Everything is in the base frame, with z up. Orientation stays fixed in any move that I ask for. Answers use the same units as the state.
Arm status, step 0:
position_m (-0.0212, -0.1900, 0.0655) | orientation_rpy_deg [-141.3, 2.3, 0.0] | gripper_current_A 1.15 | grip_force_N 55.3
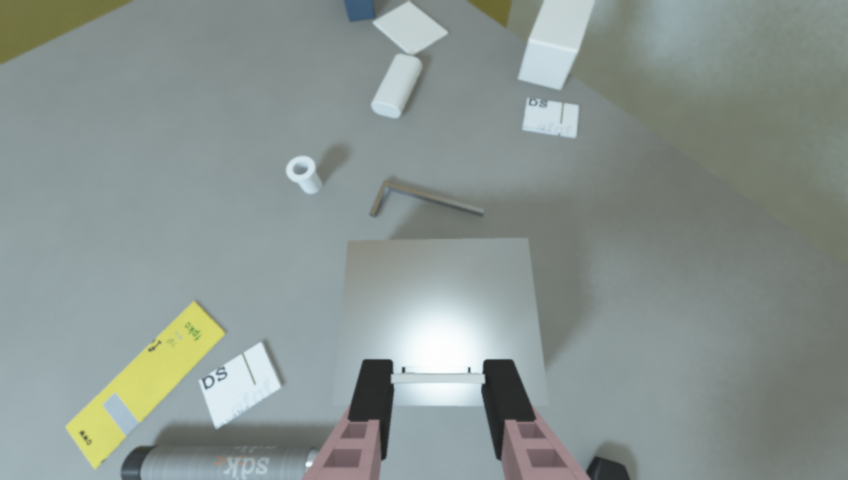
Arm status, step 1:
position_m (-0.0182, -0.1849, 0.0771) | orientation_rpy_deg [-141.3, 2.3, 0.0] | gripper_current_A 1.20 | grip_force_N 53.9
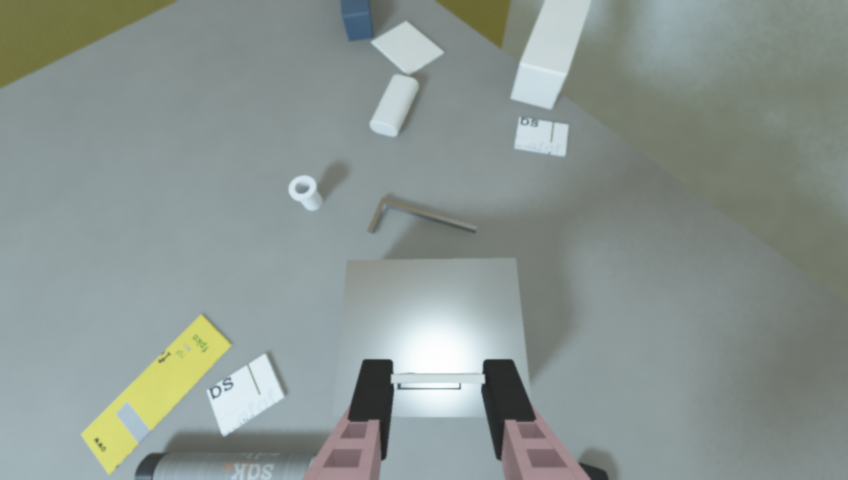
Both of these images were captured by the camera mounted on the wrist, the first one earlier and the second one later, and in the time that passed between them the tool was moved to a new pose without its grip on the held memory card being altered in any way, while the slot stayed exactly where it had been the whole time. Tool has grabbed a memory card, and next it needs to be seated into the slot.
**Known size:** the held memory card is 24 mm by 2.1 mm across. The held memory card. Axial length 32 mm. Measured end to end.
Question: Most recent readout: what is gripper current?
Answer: 1.20 A
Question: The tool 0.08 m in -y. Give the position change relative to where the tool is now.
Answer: (0.0000, -0.0800, 0.0000)
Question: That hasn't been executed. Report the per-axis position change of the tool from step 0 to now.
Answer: (0.0030, 0.0051, 0.0116)
